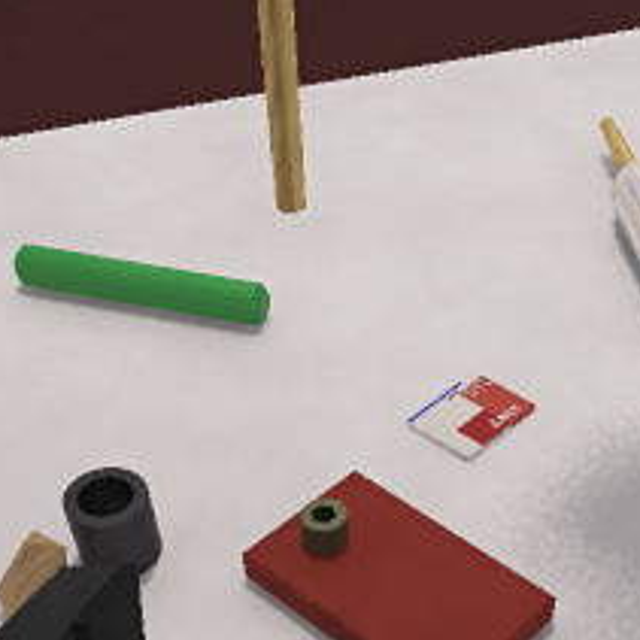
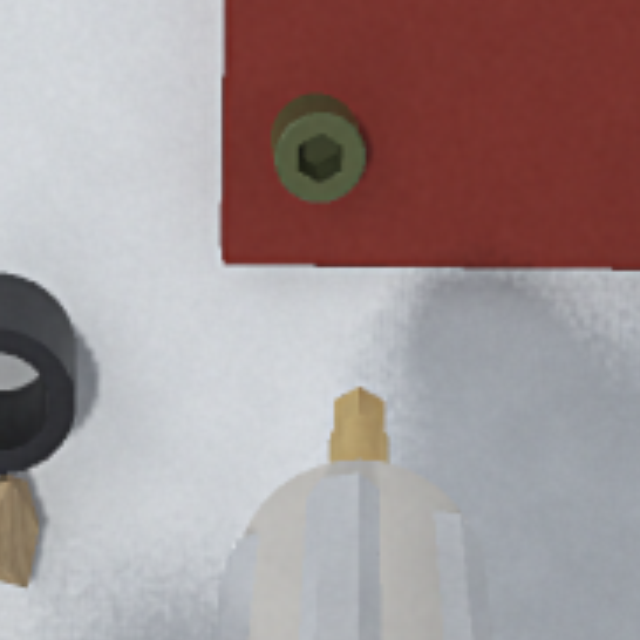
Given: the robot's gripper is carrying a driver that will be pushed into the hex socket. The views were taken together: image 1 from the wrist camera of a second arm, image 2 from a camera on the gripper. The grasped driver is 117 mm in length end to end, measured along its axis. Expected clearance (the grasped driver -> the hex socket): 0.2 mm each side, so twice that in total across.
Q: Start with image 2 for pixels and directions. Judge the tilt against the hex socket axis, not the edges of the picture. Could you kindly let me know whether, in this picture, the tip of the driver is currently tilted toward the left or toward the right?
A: The tip is tilted toward the right.
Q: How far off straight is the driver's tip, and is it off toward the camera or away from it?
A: 7°, away from the camera
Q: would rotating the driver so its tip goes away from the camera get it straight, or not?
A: no
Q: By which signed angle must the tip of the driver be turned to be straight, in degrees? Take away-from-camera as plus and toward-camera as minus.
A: -7°
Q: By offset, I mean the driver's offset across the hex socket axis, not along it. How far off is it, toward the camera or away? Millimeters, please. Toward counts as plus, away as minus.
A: +1.5 mm
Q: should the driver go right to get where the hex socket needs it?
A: yes
